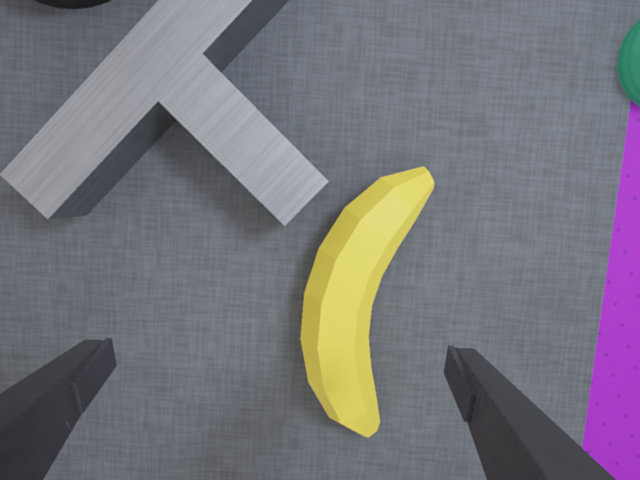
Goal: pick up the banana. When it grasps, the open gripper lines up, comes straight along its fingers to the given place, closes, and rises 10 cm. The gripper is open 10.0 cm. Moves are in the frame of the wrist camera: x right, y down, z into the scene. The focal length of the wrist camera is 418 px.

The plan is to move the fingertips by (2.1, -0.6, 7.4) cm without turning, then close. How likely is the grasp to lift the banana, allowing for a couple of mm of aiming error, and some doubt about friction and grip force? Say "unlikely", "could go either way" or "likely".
could go either way

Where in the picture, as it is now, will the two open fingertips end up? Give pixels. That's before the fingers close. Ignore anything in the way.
(233, 298) and (442, 303)
